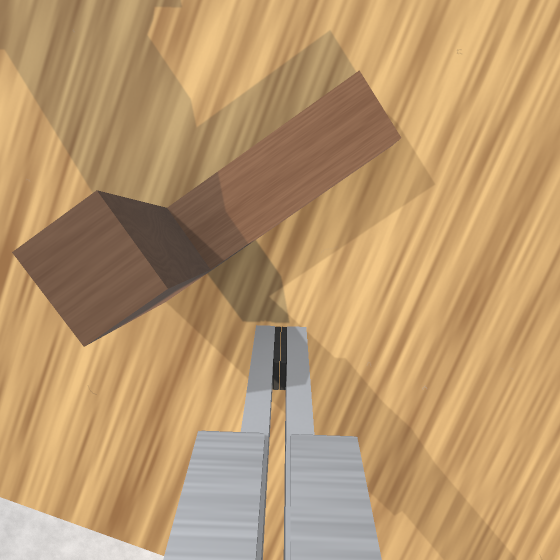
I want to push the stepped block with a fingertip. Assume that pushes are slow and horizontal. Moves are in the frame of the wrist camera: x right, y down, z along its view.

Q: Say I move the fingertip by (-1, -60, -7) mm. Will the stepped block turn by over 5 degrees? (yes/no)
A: yes

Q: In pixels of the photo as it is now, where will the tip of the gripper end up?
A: (278, 185)
